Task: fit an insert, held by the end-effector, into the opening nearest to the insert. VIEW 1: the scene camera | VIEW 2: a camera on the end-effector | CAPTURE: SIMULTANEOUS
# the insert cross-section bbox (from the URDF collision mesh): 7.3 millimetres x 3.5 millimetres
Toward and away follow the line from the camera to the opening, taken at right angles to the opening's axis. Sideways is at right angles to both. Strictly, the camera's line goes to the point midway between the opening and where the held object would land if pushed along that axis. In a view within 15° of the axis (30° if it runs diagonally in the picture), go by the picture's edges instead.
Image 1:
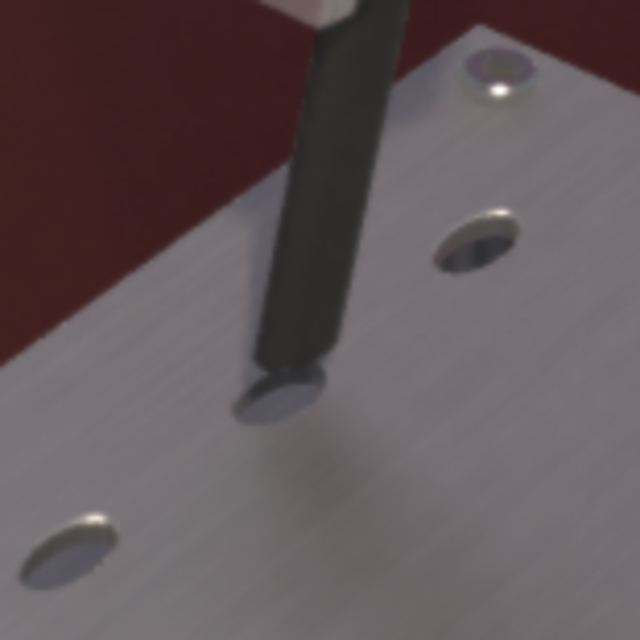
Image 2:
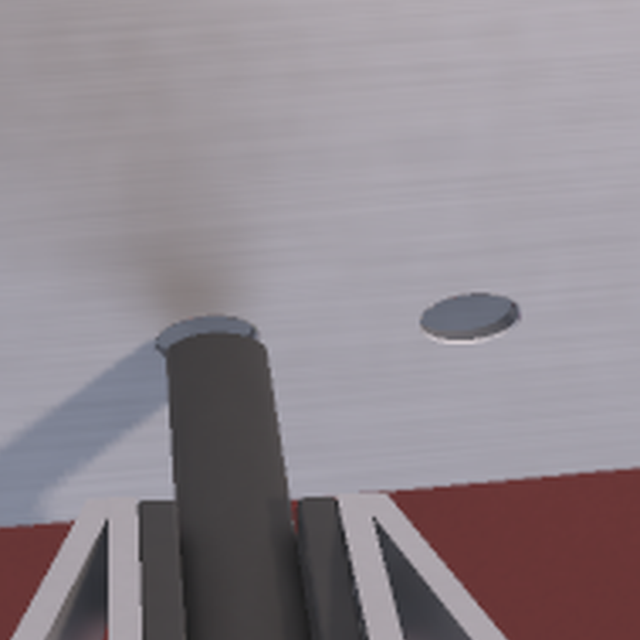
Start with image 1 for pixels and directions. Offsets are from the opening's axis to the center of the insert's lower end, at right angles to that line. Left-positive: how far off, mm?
-0.7 mm
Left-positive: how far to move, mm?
0.7 mm
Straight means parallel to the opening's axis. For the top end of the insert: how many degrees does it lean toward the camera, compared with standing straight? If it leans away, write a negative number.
-7°
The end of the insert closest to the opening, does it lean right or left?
It leans left.
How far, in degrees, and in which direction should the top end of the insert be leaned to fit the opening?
5° to the left
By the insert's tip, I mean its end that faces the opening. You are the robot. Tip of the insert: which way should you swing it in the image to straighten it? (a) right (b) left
a
